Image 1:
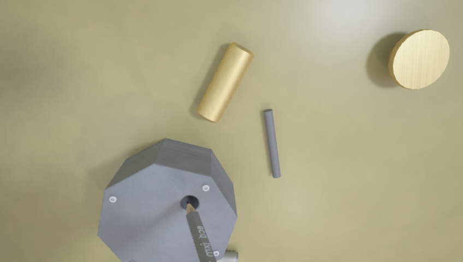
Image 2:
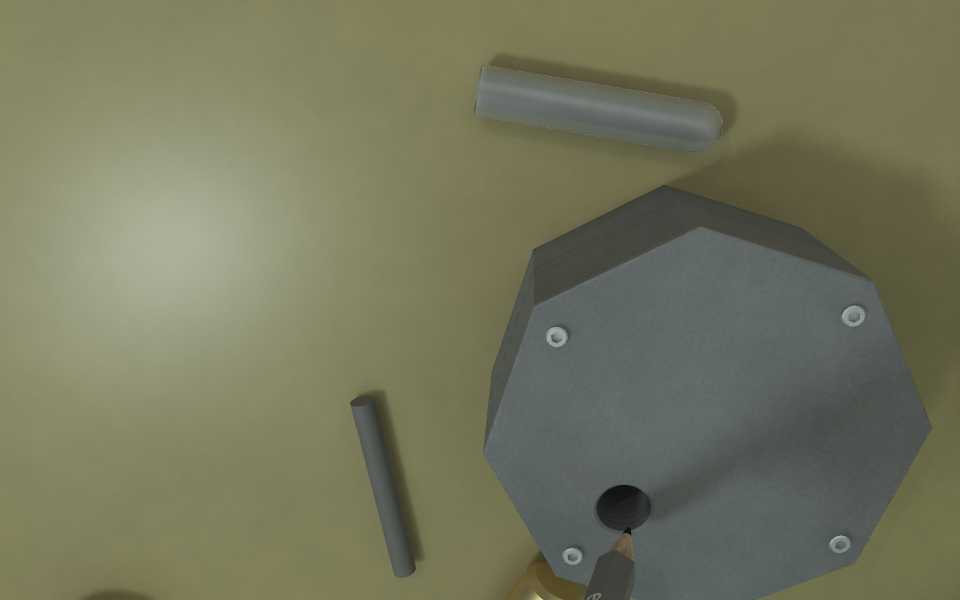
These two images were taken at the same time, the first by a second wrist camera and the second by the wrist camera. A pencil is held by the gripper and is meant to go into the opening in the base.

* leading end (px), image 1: (187, 201)
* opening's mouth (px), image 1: (189, 203)
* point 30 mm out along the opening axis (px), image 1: (185, 235)
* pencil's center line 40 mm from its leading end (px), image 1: (202, 245)
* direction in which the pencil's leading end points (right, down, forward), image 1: [-0.34, -0.35, 0.87]
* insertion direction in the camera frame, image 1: [-0.06, -0.34, 0.94]
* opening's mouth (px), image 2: (624, 509)
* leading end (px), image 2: (628, 528)
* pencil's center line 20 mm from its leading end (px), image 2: (612, 581)
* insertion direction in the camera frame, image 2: [0.06, -0.33, 0.94]
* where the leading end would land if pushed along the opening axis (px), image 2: (627, 522)
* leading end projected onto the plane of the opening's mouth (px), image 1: (187, 199)
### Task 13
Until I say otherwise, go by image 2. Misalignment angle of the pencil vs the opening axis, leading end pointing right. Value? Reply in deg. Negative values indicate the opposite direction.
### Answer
16
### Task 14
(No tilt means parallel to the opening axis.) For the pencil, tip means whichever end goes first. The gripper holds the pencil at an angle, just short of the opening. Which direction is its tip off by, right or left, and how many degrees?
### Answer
Right, 16 degrees
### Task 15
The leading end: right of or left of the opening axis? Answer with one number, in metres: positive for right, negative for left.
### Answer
0.0003
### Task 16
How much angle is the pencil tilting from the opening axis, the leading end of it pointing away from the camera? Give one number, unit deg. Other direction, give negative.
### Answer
6
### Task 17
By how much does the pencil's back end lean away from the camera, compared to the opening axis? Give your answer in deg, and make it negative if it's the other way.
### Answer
-6
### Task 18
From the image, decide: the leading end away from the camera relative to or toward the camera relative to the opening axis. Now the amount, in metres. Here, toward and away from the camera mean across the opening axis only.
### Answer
away, 0.0035 m
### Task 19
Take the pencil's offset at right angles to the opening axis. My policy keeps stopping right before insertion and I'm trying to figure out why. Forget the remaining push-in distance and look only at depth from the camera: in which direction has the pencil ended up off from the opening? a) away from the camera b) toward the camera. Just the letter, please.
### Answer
a
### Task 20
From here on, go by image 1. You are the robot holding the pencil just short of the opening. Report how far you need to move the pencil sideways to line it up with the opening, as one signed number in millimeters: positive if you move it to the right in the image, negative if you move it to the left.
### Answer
+1.6 mm
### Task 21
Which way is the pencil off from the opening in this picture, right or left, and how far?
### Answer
Left, 1.6 mm
